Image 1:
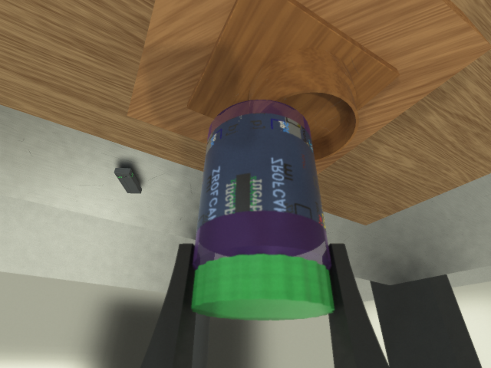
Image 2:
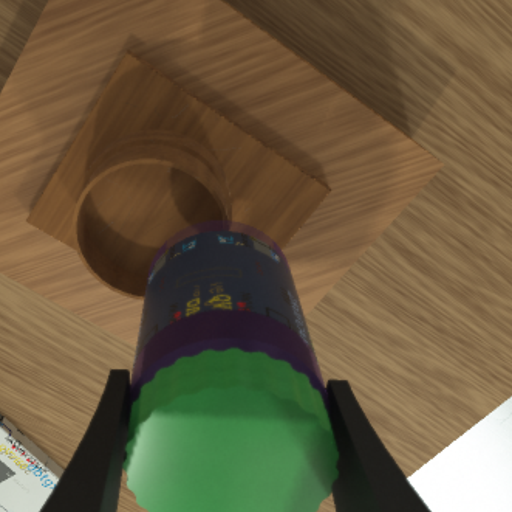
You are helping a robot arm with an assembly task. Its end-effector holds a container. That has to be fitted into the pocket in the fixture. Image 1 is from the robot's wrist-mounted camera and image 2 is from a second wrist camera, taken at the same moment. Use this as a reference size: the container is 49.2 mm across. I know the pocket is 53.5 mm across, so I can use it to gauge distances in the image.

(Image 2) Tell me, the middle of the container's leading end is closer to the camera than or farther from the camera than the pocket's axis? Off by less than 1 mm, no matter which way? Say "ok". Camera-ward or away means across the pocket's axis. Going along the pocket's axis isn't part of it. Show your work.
Image 2: leading end at (219,282), pocket at (150,234)
Image 1: leading end at (258,137), pocket at (304,132)
Let g be the gap along the axis, d the offset away from image 2's camera, and s the offset to the right in image 2
s ≈ 25.1 mm
In image 2 it looks 12.0 mm out along the axis: 0.45 g + 0.89 d - 0.13 s = 12.0
In image 1 it looks -1.8 mm out along the axis: 0.74 g - 0.66 d - 0.16 s = -1.8
Solving: g = 12.6 mm, d = 10.8 mm
Answer: Farther

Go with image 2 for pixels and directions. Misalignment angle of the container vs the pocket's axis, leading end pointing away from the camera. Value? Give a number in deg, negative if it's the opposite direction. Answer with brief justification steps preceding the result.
If it were straight, the container would be seen about 31° from end-on
It's seen about 31° from end-on
Its rear end leans 31 - 31 = 0°
Answer: 0

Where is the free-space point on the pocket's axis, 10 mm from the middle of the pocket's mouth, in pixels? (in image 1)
(306,146)

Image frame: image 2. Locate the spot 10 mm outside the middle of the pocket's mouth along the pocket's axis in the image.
(148,247)

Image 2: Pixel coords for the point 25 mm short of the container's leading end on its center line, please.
(221,324)

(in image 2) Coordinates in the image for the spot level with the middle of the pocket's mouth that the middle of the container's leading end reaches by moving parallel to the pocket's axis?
(218,264)

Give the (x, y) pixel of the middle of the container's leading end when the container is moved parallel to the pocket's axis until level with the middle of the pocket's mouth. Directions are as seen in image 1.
(258,118)

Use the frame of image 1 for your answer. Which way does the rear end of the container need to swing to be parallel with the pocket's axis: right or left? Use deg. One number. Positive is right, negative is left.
0

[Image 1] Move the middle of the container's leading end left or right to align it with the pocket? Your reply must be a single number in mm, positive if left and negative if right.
-23.4

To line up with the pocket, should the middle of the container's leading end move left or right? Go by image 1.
Right

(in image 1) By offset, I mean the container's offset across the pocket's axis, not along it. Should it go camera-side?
No.

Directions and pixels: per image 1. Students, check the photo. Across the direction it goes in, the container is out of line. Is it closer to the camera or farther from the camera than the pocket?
Closer
